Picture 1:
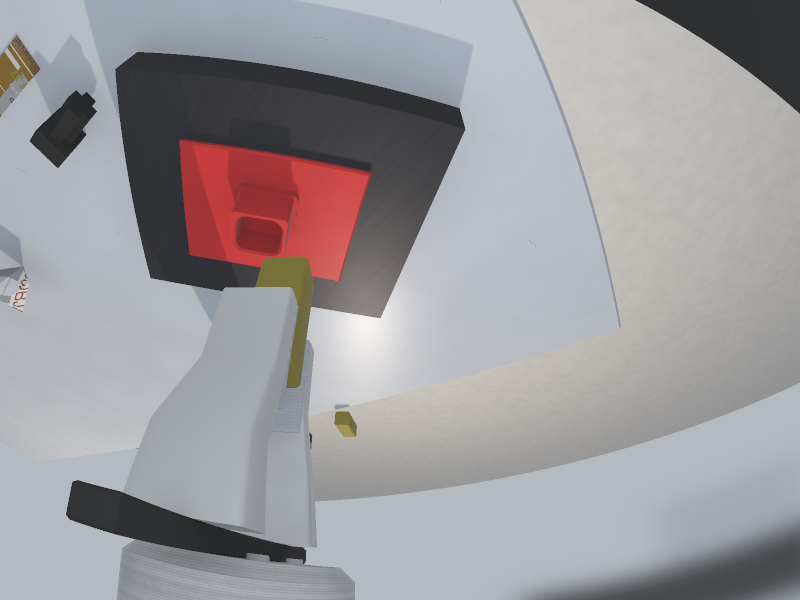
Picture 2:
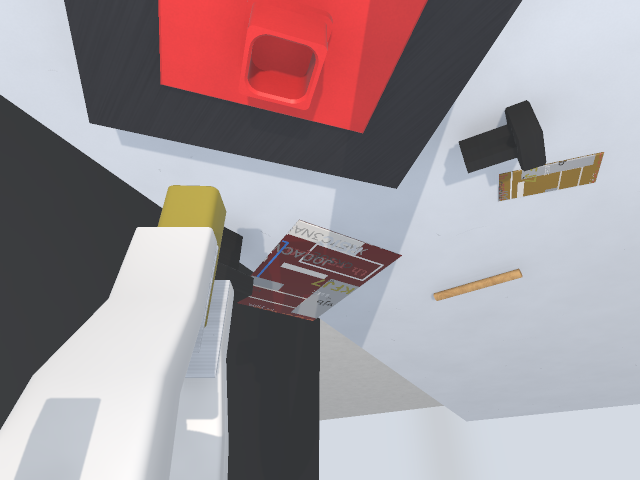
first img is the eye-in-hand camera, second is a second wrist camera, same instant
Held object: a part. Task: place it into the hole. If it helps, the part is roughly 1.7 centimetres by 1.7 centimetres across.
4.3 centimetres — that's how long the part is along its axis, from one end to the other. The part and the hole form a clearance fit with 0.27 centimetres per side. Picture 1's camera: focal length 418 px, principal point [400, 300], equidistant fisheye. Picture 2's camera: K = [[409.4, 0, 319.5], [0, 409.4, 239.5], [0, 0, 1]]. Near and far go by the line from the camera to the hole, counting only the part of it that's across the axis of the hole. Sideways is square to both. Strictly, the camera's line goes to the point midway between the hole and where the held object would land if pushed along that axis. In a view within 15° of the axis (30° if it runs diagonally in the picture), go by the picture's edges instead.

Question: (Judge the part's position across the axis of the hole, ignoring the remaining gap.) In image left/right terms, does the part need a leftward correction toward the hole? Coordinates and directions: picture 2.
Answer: No

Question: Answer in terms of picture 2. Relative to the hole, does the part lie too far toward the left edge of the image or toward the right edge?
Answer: It lies too far toward the left edge.

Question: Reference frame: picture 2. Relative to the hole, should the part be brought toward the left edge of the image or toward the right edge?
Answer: It should be brought toward the right edge.

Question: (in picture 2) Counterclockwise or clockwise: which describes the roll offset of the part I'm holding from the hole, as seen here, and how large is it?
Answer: Counterclockwise, 16°.

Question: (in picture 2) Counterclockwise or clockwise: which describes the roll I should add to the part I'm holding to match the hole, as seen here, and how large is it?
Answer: Clockwise, 16°.

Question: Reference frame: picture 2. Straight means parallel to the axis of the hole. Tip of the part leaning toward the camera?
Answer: Yes

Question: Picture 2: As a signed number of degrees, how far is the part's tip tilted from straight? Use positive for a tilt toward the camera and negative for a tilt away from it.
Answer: +6°

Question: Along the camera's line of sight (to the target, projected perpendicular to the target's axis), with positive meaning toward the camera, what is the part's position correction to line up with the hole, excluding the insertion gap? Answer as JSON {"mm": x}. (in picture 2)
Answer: {"mm": 28}

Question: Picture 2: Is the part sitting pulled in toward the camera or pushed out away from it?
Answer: Pushed out away from the camera, 28 mm.
